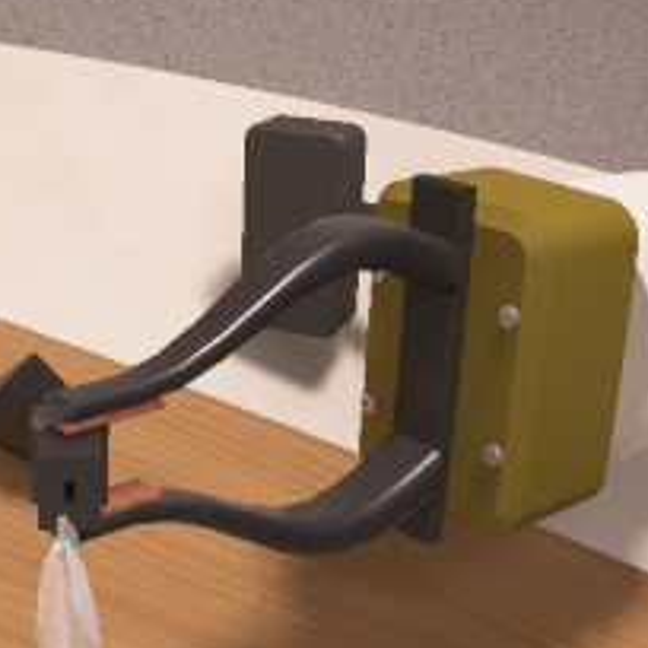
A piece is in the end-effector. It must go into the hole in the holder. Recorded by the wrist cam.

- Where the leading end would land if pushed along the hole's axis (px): (67, 468)
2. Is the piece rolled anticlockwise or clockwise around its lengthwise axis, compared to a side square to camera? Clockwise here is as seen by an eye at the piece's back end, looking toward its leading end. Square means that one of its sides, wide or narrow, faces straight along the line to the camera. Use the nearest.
Anticlockwise
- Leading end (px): (67, 524)
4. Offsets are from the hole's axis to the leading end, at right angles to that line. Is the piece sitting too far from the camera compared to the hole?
No
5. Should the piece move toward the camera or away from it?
away
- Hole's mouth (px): (70, 494)
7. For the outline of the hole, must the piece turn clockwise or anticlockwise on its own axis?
Clockwise
